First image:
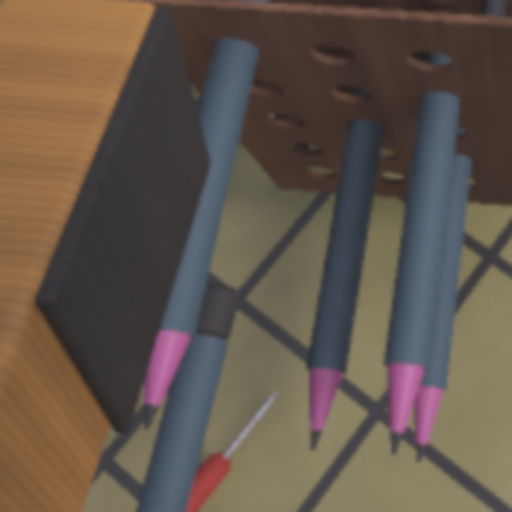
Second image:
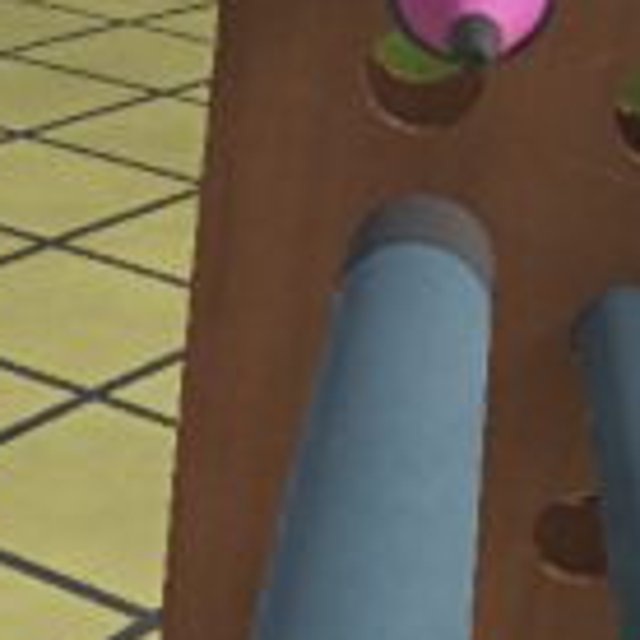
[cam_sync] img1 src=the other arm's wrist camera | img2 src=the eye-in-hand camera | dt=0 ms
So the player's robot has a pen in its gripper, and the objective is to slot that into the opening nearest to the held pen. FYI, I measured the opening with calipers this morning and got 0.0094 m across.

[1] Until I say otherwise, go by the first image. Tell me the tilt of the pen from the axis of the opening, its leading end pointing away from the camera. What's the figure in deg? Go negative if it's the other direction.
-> -1
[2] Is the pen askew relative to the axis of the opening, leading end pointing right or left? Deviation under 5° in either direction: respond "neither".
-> neither
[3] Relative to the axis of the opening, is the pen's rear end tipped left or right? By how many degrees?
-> left, 2°
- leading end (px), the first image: (219, 286)
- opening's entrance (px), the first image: (263, 88)
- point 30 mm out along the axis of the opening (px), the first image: (234, 217)
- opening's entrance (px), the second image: (424, 78)
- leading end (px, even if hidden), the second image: (420, 257)
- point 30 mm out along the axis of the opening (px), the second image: (421, 186)
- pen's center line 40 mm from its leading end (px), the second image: (375, 548)
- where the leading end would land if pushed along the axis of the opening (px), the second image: (425, 79)
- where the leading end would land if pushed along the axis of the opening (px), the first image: (263, 88)
